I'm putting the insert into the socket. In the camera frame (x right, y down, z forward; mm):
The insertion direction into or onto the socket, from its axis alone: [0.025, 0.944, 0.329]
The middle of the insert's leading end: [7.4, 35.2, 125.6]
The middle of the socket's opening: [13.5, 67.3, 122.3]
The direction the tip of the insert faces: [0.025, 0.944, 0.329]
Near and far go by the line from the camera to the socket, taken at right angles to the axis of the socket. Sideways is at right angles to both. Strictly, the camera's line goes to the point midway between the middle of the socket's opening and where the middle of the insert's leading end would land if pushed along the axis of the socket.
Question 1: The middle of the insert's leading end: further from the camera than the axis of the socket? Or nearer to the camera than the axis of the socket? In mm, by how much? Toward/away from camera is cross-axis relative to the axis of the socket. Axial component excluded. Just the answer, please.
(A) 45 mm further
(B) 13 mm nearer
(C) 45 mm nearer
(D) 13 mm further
D

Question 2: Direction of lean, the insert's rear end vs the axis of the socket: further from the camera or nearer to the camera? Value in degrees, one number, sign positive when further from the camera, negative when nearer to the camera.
0.0

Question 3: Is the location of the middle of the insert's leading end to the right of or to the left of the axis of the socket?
Left
